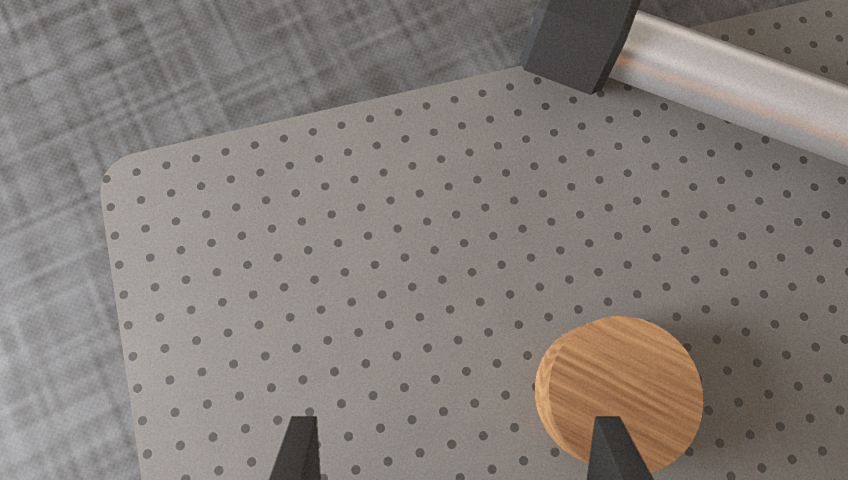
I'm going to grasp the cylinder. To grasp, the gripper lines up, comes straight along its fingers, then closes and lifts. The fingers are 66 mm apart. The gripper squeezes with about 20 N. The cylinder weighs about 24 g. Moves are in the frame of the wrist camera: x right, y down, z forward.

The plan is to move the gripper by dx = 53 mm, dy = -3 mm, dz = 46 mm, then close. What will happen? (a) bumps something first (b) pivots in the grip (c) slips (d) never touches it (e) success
e
